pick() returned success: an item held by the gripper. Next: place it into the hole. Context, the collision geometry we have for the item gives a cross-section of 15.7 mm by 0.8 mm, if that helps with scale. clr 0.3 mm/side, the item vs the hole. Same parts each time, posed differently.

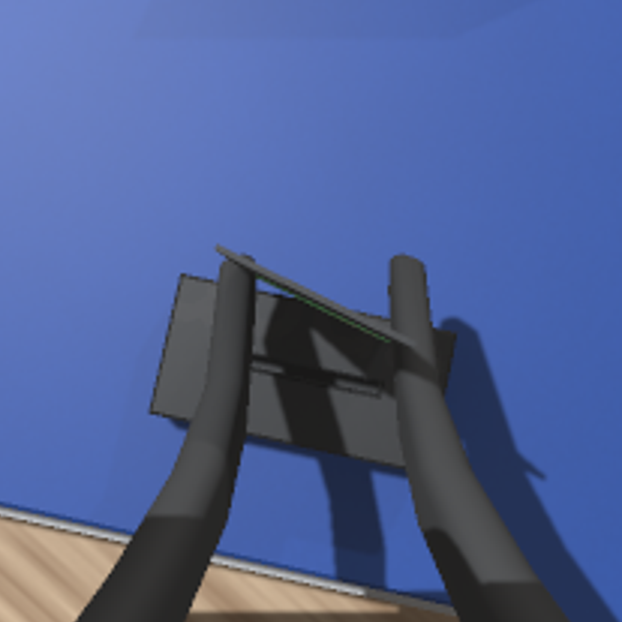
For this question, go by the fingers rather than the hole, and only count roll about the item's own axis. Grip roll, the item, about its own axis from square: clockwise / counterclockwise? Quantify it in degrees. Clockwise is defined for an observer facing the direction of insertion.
clockwise, 26°
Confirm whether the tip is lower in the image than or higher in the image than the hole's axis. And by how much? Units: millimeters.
higher, 7.1 mm
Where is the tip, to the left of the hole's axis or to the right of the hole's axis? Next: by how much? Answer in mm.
right, 1.4 mm
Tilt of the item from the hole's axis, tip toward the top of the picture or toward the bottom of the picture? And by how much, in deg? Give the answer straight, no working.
0°
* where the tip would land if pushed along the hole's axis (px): (317, 303)

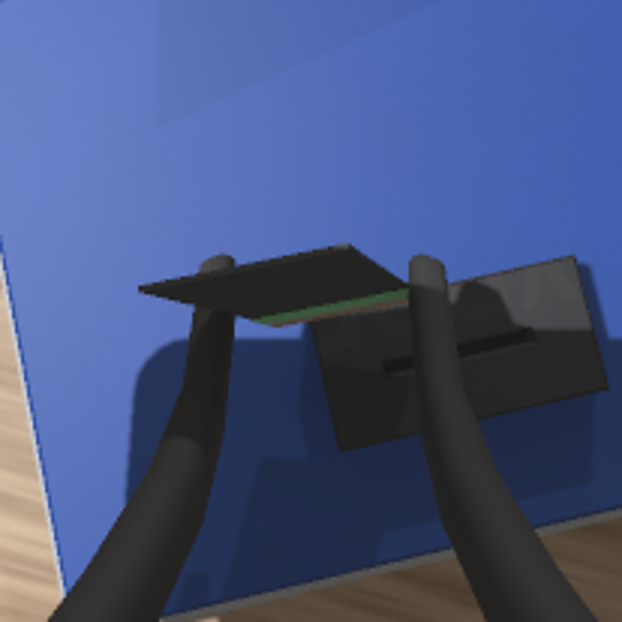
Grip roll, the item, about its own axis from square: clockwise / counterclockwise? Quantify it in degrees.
counterclockwise, 10°
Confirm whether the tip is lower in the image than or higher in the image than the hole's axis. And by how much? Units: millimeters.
higher, 4.5 mm
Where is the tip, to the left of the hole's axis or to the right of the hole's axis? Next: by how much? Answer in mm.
left, 11.9 mm
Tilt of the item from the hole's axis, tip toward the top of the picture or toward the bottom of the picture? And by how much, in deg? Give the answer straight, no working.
down, 4°
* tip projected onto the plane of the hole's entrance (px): (347, 310)

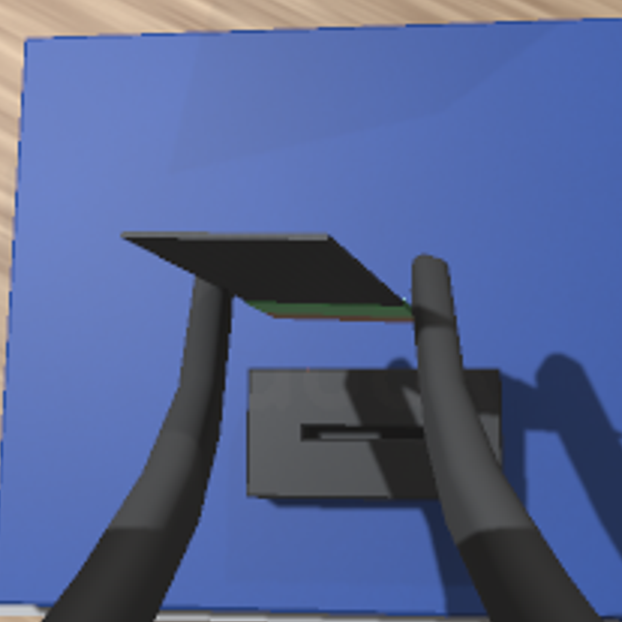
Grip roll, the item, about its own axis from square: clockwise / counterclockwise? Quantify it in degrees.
clockwise, 4°
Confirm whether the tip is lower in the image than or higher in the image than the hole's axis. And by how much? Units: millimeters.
higher, 12.1 mm
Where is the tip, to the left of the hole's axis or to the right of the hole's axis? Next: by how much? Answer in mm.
left, 1.2 mm
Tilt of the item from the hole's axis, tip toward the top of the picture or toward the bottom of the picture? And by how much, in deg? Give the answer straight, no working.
down, 4°
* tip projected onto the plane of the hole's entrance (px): (361, 327)

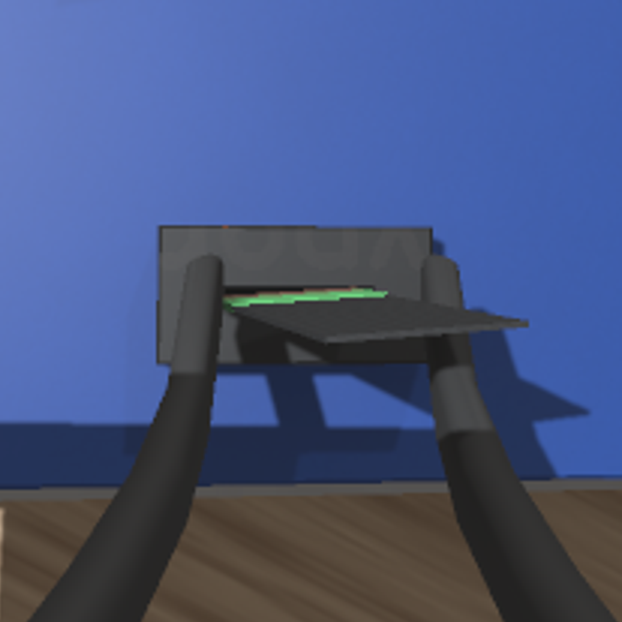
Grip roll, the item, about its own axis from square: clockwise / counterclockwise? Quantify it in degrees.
counterclockwise, 2°
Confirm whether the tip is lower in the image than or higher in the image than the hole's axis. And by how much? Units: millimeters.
0.0 mm
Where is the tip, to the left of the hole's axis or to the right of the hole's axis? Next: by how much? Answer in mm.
left, 1.7 mm
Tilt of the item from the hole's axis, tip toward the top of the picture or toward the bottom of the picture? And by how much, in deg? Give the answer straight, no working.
up, 3°
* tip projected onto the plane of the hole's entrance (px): (281, 295)

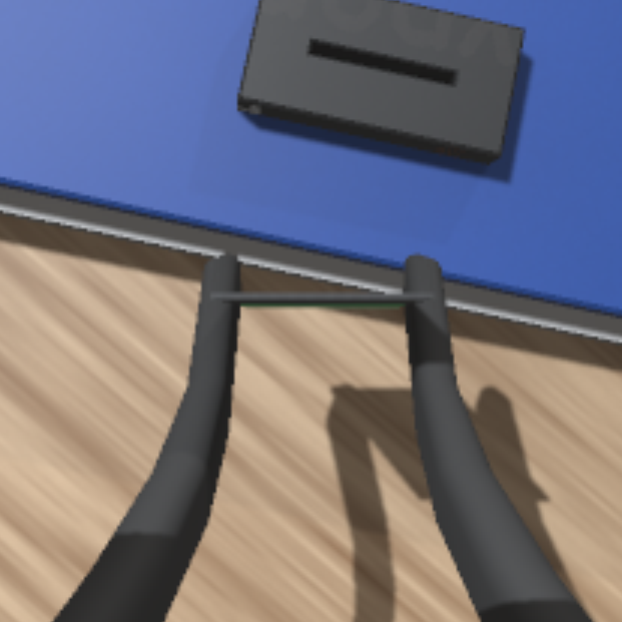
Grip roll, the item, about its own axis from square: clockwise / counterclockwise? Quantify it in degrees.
0°
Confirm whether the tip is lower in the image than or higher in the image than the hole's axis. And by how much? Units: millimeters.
lower, 26.3 mm
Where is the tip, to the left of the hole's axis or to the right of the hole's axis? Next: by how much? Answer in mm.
left, 6.9 mm
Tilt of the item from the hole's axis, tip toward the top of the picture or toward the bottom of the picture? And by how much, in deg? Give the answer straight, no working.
down, 1°
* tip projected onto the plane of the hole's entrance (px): (320, 304)

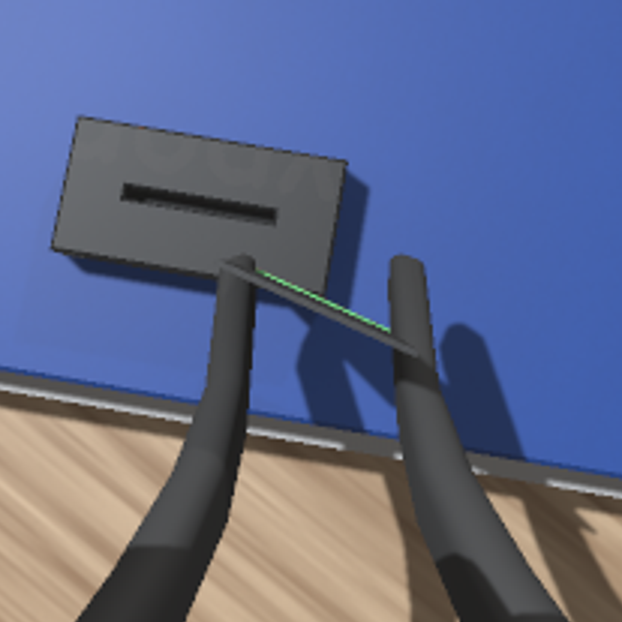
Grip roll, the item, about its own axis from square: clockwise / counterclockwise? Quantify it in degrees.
clockwise, 24°
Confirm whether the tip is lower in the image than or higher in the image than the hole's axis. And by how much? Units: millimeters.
lower, 10.3 mm
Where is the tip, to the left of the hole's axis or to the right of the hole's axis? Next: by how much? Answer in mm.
right, 12.9 mm
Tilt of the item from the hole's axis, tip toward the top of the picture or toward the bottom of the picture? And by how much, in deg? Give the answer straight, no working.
up, 3°
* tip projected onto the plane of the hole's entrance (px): (320, 301)

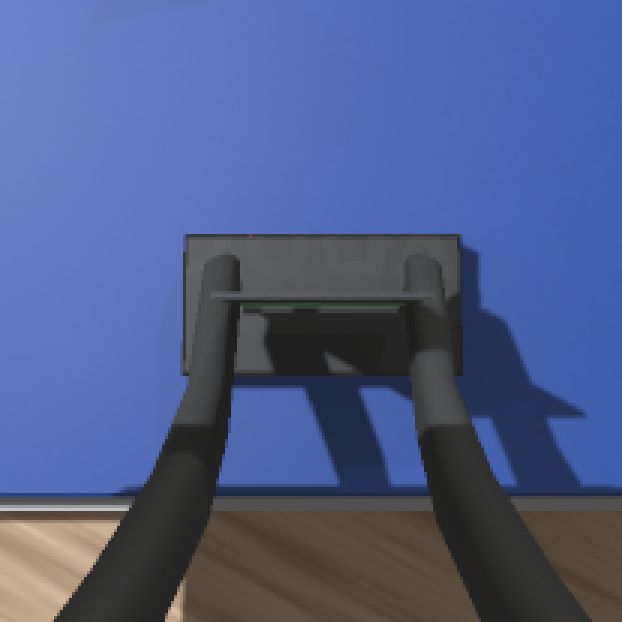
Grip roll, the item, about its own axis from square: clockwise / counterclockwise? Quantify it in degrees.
0°
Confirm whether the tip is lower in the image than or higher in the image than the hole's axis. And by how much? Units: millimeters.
0.0 mm
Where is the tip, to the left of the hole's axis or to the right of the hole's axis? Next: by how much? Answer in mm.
0.0 mm
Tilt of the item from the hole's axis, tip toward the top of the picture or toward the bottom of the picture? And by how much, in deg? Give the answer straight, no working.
0°
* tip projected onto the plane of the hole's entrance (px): (322, 304)
